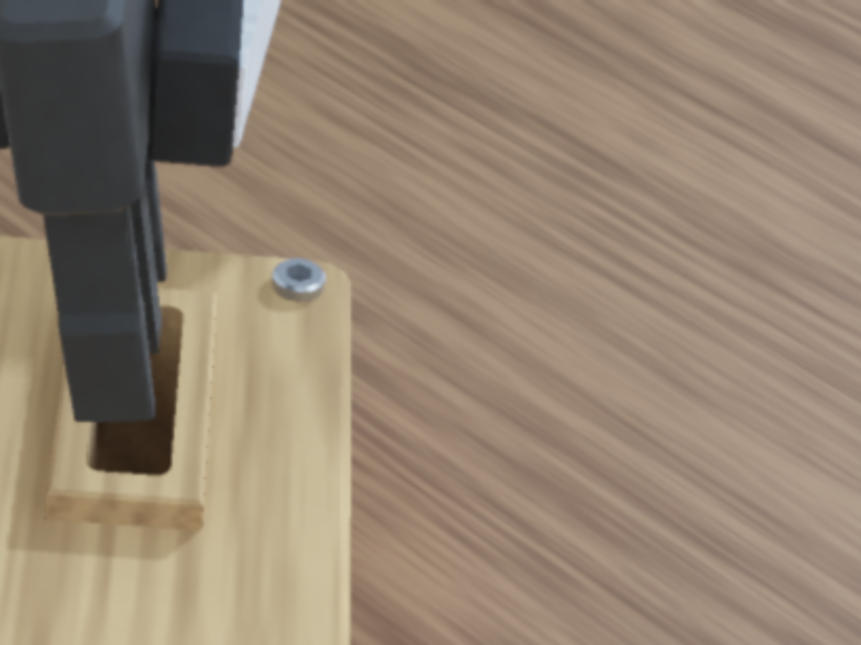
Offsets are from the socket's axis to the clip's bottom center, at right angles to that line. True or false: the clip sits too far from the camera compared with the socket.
False
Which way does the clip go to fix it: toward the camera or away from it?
Away from the camera, 8 mm.
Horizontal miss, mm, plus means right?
-2 mm
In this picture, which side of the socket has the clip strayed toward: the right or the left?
It has strayed toward the left.
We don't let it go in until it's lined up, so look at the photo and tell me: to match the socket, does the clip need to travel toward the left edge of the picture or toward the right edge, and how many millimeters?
Toward the right edge, 2 mm
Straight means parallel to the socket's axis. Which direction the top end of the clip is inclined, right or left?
It is inclined to the left.
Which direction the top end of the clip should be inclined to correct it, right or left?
It should be inclined to the right.
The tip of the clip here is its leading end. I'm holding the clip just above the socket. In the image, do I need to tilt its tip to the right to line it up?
No
